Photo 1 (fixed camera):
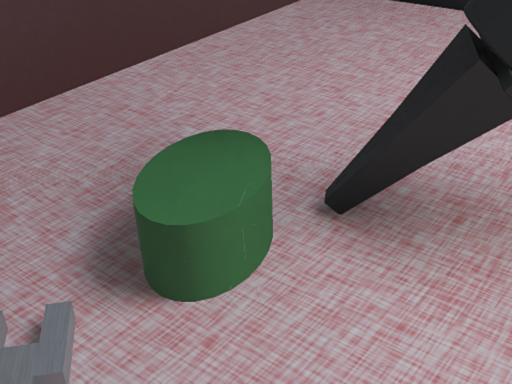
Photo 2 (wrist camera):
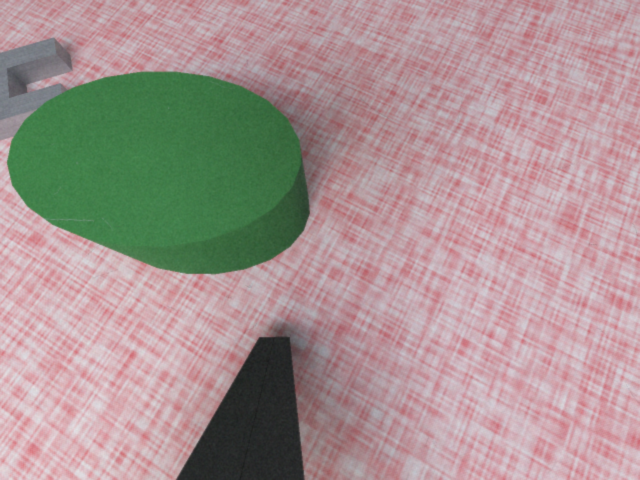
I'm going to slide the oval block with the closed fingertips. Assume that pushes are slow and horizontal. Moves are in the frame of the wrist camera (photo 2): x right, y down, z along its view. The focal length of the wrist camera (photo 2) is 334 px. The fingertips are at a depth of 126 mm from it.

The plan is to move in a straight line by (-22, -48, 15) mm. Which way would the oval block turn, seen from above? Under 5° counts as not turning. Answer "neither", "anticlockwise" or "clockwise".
anticlockwise

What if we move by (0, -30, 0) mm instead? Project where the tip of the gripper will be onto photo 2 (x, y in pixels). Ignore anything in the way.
(276, 269)

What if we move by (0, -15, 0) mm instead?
(276, 308)
